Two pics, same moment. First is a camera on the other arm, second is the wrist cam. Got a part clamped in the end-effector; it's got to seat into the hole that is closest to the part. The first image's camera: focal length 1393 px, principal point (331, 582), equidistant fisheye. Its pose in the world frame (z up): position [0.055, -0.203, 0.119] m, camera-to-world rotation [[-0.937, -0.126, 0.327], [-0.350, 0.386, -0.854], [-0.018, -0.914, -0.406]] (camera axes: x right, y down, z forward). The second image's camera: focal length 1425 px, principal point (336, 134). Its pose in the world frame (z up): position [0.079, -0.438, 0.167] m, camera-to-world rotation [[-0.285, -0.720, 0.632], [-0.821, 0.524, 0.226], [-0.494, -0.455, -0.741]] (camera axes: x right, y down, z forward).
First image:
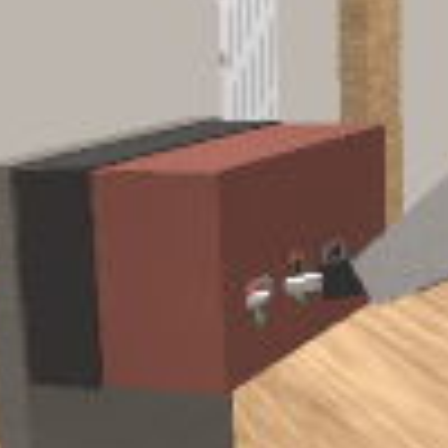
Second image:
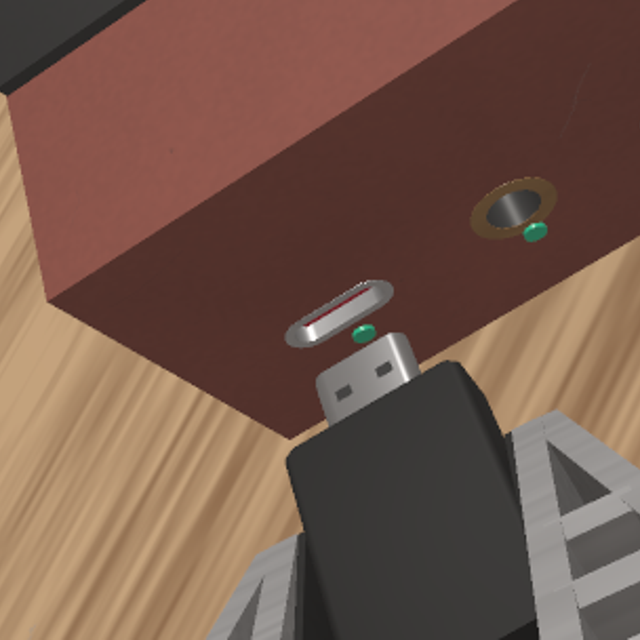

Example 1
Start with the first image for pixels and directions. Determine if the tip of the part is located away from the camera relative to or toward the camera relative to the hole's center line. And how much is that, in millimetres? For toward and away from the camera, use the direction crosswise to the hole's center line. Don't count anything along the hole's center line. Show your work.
The first image: tip at (293, 285), hole at (258, 292)
The second image: tip at (360, 360), hole at (339, 314)
Let g be the gap along the axis, d the offset away from the first image's camera, and s the offset downward in the first image
s ≈ -1.5 mm
In the first image it looks 5.5 mm out along the axis: 0.92 g + 0.39 d = 5.5
In the second image it looks 0.4 mm across the axis (right is positive): 0.99 d + 0.13 s = 0.4
Solving: g = 5.7 mm, d = 0.6 mm
Answer: away, 0.6 mm
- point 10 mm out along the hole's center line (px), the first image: (316, 295)
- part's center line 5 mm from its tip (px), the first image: (322, 279)
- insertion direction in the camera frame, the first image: [-0.94, -0.13, 0.33]
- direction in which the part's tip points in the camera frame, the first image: [-0.94, 0.10, 0.34]
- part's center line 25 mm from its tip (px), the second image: (456, 623)
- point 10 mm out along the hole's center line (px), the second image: (375, 416)
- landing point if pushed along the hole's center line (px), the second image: (340, 303)
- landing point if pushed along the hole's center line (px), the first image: (260, 283)
